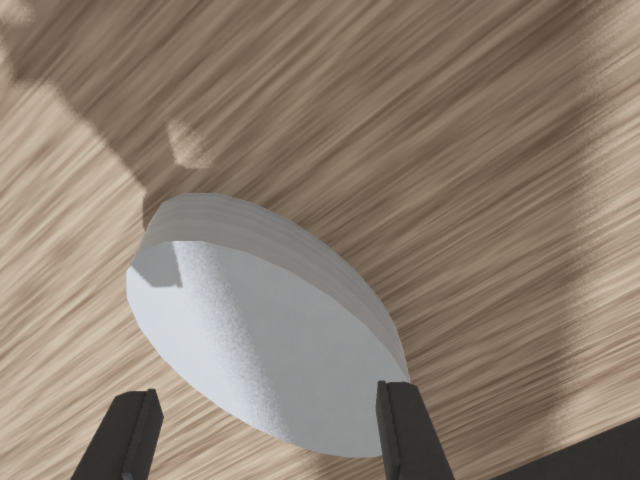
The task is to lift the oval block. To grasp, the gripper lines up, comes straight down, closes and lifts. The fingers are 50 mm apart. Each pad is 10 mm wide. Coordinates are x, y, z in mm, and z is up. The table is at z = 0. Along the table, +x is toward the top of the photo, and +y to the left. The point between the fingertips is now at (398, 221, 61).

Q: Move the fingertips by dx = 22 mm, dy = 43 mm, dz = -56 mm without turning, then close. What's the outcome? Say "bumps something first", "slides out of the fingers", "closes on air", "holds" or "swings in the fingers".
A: bumps something first

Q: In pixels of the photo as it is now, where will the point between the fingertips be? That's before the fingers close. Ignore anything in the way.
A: (131, 201)

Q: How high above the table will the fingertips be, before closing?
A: 5 mm

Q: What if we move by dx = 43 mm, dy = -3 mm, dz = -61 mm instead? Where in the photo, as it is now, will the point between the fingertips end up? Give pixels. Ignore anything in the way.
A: (282, 126)

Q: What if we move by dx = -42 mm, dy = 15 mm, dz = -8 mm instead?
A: (226, 468)

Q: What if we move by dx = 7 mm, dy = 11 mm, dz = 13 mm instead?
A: (210, 432)

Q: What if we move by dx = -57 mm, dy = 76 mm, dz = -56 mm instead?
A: (87, 378)
